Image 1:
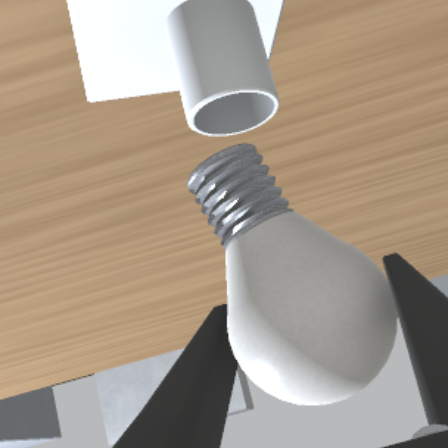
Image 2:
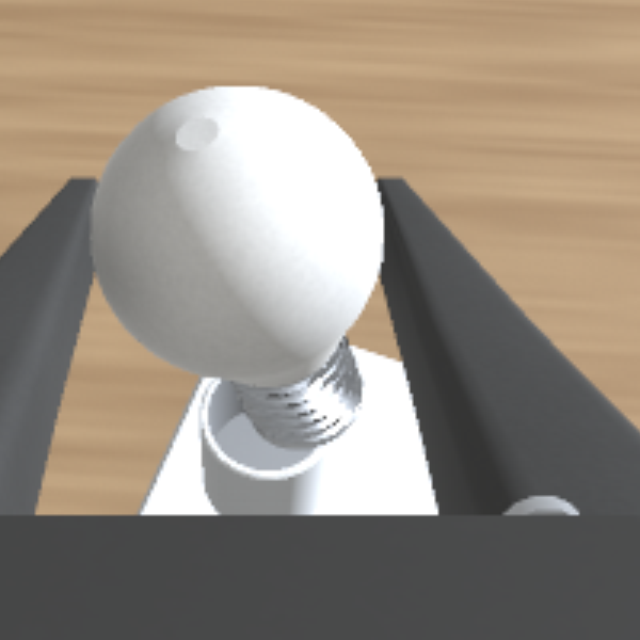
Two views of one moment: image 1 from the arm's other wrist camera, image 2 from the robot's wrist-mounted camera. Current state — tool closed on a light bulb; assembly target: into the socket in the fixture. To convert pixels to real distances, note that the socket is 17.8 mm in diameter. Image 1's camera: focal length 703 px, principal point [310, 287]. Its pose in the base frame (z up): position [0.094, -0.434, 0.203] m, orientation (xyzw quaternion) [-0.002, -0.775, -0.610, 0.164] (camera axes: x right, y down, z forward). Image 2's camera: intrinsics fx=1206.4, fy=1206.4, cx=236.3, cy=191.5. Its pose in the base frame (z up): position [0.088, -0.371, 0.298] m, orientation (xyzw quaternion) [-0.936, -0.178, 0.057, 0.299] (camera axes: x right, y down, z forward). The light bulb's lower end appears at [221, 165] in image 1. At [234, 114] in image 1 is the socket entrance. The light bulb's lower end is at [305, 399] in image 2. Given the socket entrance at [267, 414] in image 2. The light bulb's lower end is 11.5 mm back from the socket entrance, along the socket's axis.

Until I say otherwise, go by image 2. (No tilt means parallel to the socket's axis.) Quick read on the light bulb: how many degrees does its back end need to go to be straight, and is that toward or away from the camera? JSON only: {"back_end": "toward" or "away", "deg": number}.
{"back_end": "toward", "deg": 5}
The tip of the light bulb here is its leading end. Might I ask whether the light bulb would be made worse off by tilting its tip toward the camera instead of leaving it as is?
Yes
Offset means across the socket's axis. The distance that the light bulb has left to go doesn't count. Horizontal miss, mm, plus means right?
5 mm
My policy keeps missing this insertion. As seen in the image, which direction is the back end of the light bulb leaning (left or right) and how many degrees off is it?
Left, 15 degrees
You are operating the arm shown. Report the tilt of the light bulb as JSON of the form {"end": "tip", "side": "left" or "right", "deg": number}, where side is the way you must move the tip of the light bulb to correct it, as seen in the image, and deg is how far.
{"end": "tip", "side": "left", "deg": 15}
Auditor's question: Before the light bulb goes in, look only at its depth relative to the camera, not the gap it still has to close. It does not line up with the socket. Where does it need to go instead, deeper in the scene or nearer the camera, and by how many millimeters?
Deeper in the scene, 3 mm
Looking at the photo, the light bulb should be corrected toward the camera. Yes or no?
No
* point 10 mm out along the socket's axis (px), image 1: [245, 156]
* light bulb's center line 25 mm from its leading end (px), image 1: [281, 267]
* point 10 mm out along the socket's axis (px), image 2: [268, 383]
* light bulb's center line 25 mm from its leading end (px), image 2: [262, 294]
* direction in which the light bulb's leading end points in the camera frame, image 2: [0.25, 0.64, 0.72]
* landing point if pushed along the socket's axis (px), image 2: [301, 433]
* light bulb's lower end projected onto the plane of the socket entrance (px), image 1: [208, 115]
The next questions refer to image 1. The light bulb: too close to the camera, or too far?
Too close
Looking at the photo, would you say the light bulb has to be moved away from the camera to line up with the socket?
Yes
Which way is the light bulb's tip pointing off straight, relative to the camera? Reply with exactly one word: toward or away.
toward
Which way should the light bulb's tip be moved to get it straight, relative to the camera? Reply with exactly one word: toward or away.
away
